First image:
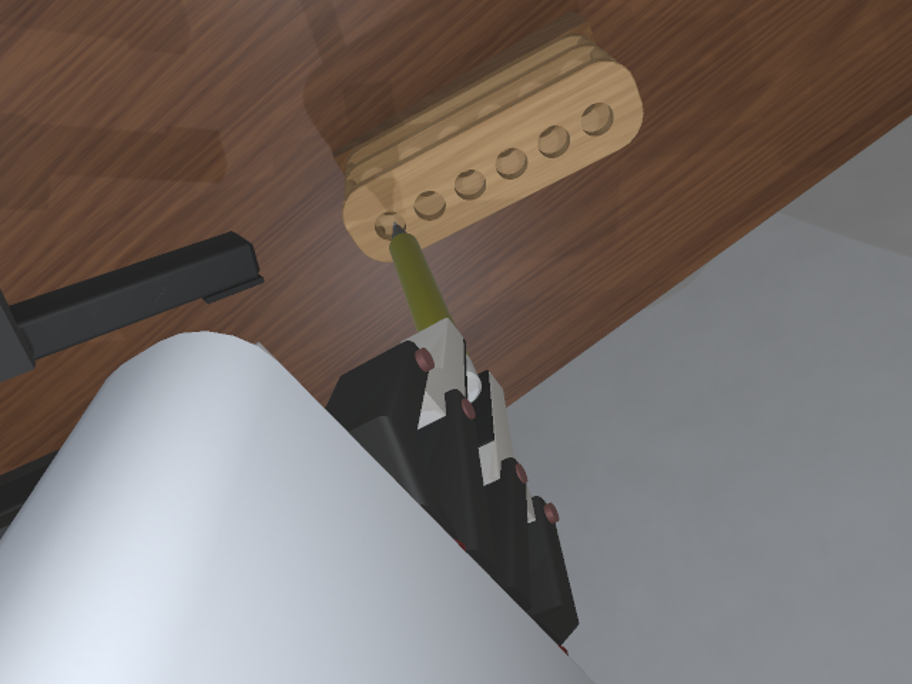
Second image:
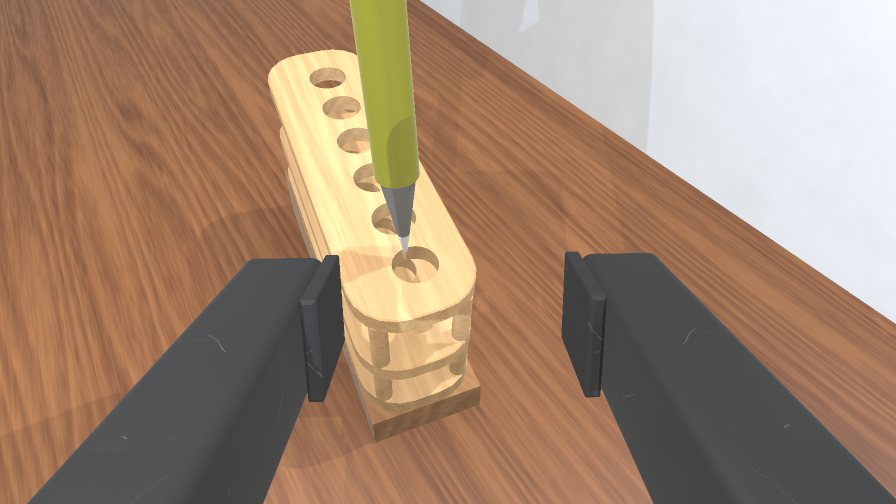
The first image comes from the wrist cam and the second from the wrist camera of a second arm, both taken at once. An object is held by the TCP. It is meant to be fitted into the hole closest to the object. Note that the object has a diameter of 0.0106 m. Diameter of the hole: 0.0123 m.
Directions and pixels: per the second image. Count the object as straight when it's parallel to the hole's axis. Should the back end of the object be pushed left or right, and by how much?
Right, 3.4°
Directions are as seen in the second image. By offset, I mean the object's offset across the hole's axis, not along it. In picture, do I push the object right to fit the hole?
Yes
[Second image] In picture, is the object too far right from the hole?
No
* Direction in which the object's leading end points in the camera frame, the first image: [-0.22, -0.49, 0.84]
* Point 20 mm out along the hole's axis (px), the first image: (391, 249)
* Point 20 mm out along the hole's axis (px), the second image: (414, 211)
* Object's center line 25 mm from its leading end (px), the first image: (404, 247)
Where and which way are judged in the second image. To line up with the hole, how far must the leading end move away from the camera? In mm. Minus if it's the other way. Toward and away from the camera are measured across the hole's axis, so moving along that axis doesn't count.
-2.0
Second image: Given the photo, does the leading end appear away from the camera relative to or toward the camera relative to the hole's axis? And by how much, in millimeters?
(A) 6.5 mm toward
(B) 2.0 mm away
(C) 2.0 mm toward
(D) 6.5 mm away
B
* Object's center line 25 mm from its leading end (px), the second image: (396, 172)
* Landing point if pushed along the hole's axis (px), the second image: (405, 258)
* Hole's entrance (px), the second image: (415, 264)
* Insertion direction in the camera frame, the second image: [-0.04, 0.65, 0.76]
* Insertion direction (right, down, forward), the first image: [-0.11, -0.56, 0.82]
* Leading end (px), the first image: (394, 223)
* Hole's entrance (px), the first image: (390, 226)
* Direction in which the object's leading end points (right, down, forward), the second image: [0.03, 0.74, 0.68]
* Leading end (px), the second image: (405, 250)
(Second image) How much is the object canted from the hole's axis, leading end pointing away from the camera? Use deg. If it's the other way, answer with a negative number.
-6.9
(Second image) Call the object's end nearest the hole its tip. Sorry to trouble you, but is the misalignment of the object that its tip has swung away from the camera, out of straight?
No
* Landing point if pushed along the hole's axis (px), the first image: (394, 219)
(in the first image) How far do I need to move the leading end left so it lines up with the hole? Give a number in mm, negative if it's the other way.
+1.7
